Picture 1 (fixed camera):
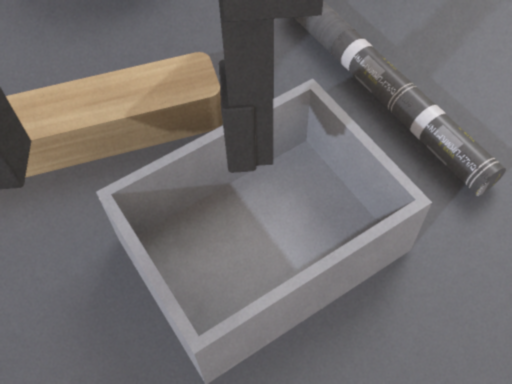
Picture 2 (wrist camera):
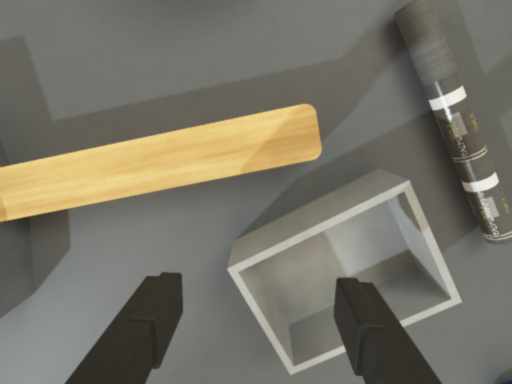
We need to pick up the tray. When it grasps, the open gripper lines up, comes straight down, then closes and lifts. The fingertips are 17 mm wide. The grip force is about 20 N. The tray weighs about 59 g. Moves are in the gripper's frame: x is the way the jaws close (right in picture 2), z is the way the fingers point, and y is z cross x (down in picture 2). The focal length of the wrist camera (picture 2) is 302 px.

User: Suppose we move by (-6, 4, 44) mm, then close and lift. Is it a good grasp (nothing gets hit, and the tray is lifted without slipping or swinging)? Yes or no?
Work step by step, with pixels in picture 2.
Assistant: Open fingertips: (192, 258) and (305, 261)
Their height above the table: 16 mm
Way in: clear.
The fingers overlap it by 22 mm from their tips.
Width at the pads: 14 mm
Once gripped, the pads press on it about 15° from head-on.
Weight: about 59 g
Center of mass: (334, 264), 54 mm horizontally from the middle of where it's gripped
The pads can hold that.
Answer: Yes

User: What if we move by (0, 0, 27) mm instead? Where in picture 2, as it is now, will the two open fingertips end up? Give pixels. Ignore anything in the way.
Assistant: (196, 264) and (322, 268)

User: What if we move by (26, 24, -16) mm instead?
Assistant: (240, 372) and (406, 377)

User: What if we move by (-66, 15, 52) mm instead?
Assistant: (99, 266) and (205, 270)
